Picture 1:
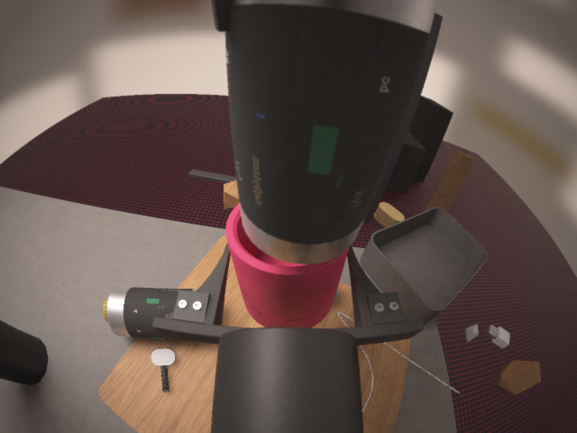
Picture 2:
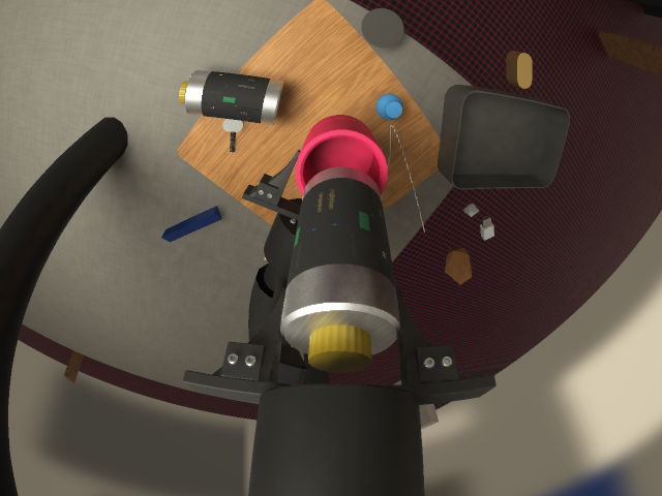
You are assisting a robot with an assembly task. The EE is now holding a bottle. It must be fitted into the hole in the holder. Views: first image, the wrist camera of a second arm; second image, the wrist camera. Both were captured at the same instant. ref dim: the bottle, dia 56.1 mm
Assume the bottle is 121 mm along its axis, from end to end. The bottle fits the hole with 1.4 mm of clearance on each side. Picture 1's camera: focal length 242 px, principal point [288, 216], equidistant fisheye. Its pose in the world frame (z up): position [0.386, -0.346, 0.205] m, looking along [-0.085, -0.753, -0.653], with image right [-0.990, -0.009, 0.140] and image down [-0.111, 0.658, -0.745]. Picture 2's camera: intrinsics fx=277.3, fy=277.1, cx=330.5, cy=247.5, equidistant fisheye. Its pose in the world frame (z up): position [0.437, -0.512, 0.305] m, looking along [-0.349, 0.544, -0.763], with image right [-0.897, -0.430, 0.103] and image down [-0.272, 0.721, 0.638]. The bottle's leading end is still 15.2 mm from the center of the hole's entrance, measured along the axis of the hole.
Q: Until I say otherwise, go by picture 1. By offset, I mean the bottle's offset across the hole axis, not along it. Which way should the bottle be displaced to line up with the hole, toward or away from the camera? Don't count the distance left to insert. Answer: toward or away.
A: away

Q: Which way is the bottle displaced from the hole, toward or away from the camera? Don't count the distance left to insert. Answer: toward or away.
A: toward

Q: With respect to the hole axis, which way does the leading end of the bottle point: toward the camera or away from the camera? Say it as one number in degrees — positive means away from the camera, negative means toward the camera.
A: +9

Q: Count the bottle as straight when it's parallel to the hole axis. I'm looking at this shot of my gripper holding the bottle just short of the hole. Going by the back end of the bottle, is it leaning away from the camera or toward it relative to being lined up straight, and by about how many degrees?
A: Toward the camera, 9°

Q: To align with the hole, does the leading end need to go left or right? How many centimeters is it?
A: Left, 0.59 cm

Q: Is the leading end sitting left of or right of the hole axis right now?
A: Right

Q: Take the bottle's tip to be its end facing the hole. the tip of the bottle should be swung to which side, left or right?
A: right

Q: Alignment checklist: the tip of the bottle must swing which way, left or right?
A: right
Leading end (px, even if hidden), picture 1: [301, 214]
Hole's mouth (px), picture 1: [289, 221]
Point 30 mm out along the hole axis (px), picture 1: [289, 175]
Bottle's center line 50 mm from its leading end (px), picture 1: [314, 118]
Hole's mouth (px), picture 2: [341, 175]
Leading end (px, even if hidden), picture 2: [341, 199]
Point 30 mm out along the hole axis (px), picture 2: [342, 191]
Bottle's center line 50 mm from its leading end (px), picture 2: [341, 248]
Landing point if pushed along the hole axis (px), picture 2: [341, 190]
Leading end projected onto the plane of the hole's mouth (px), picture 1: [299, 236]

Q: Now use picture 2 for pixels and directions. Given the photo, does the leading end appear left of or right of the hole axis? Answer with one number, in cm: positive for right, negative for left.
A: -0.07

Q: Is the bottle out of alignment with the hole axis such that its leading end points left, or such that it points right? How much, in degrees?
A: Right, 1 deg

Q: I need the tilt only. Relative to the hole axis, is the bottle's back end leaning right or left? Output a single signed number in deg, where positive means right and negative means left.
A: -1

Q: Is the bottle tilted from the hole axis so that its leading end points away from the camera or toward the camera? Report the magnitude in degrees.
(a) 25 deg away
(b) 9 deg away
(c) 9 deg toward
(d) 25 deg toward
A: c

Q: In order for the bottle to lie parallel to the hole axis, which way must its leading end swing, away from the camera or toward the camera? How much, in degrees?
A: Away, 9 deg
